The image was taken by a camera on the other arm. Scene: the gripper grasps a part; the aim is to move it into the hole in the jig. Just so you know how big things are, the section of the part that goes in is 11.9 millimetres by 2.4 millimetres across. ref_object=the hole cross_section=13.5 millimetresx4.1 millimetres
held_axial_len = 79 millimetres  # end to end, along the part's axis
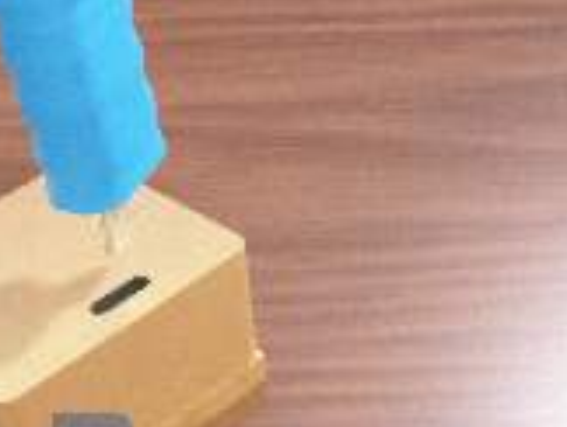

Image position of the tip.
[124, 237]
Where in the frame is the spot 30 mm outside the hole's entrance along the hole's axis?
[94, 158]
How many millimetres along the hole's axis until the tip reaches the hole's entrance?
7.3 mm
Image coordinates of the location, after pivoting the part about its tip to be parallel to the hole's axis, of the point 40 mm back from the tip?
[91, 44]
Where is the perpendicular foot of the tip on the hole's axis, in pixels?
[114, 263]
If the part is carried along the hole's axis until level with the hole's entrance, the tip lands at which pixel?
[130, 268]
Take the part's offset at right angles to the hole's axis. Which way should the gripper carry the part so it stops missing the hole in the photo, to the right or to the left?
It should carry it to the left.
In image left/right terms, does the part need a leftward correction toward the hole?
Yes
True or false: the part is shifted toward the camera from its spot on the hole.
False
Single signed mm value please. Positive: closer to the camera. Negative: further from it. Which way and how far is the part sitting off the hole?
-7.4
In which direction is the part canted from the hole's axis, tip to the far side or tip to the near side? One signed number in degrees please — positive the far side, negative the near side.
+2
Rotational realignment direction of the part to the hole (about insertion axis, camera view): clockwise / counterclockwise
clockwise
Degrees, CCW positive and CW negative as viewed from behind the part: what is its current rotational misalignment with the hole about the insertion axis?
20°
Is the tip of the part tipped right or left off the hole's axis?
Right
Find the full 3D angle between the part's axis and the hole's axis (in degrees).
5°
